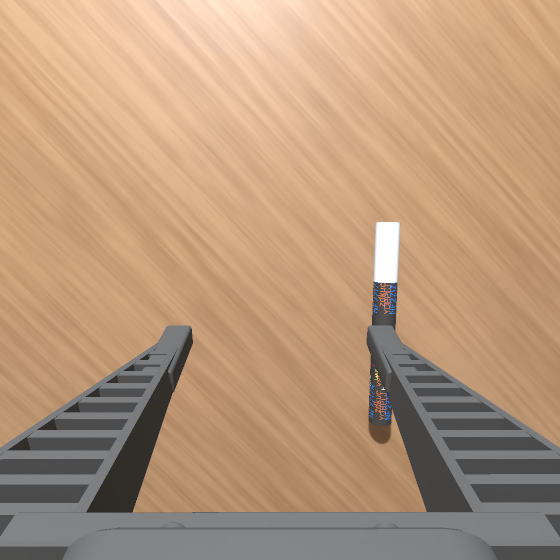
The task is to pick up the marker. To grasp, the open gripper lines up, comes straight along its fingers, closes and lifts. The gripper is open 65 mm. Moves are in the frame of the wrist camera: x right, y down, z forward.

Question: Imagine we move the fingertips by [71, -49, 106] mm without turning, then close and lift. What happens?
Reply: The fingers miss it, and close on air.

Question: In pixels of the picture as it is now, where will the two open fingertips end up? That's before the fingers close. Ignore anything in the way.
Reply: [340, 234] and [442, 234]
